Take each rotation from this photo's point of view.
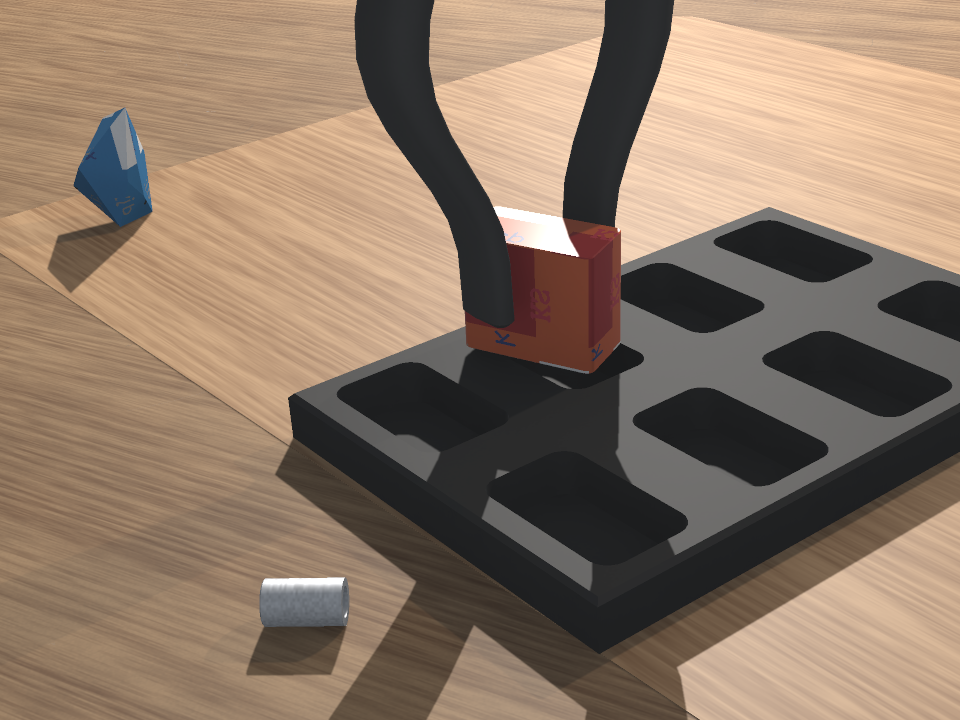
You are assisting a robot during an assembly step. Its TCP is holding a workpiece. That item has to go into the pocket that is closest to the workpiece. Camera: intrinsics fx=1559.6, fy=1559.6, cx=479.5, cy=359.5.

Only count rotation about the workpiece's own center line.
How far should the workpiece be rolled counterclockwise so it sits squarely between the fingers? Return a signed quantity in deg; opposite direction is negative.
-24
